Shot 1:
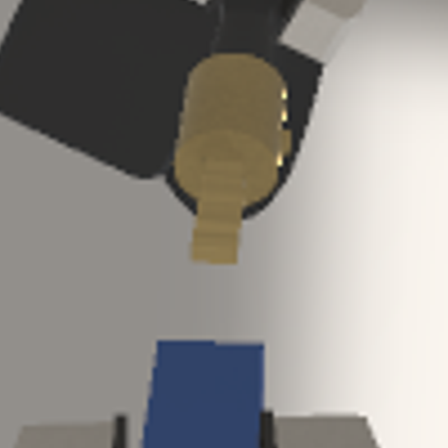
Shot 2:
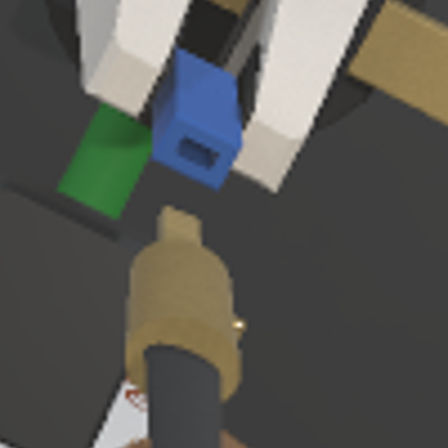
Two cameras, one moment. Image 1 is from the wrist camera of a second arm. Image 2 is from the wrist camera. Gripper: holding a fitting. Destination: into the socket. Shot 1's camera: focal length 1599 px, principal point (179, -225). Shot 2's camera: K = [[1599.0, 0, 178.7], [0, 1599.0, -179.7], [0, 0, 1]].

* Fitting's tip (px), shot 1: (213, 255)
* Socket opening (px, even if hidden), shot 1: (211, 371)
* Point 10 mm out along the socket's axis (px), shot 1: (219, 294)
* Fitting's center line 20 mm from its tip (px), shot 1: (230, 132)
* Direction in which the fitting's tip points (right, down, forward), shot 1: [-0.10, 0.29, -0.95]
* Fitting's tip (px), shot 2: (178, 218)
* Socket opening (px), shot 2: (197, 153)
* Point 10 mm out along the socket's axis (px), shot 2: (198, 189)
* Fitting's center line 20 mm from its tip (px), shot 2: (181, 315)
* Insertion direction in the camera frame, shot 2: [0.00, -0.15, 0.99]
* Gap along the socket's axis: 10 mm
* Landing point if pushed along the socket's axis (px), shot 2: (178, 180)
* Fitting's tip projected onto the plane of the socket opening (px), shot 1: (205, 330)
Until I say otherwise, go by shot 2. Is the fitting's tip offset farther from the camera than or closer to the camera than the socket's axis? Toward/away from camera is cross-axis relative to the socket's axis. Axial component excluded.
Farther
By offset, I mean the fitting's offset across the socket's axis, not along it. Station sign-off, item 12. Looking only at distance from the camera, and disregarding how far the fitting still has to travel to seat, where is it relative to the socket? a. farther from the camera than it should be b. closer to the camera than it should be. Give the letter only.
a
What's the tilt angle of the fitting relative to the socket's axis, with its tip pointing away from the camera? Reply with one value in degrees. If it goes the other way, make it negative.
-1.2
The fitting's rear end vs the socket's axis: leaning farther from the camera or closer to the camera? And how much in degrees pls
1.2° farther
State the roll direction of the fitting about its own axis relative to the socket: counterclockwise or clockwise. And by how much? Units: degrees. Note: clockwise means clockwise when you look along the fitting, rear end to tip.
3.6° counterclockwise
